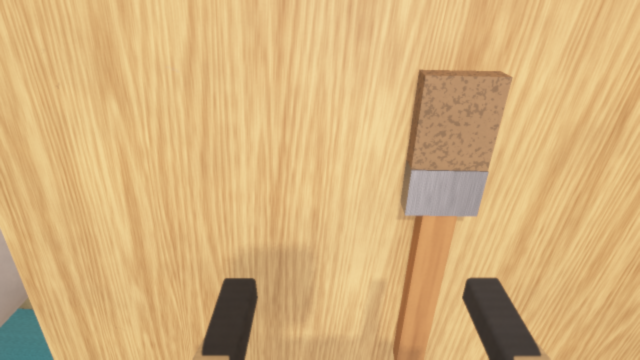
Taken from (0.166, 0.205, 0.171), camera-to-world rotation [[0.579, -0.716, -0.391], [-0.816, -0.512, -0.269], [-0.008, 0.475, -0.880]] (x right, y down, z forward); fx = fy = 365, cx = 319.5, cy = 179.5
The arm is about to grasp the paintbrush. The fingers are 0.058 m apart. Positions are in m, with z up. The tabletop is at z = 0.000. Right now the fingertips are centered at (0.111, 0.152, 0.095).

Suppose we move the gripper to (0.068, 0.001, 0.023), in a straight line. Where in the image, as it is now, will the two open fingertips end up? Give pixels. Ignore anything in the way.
(453, 351) and (548, 351)

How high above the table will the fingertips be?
0.023 m

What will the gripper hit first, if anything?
Nothing
